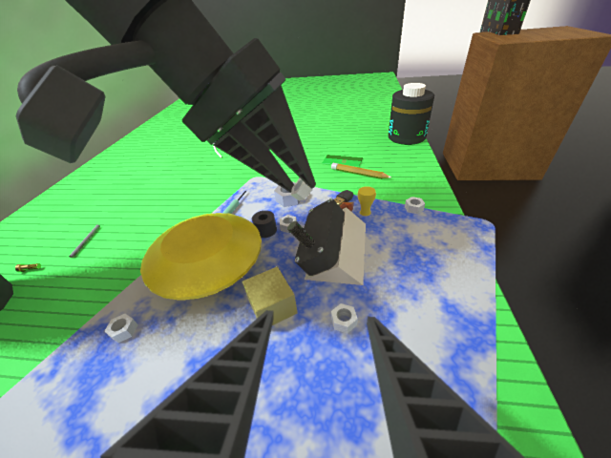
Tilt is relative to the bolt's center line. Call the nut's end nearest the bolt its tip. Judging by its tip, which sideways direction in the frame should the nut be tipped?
Left
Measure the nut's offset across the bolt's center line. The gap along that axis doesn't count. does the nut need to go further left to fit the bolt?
yes
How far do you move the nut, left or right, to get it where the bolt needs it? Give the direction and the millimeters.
30.9 mm left
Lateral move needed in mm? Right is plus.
-30.9 mm
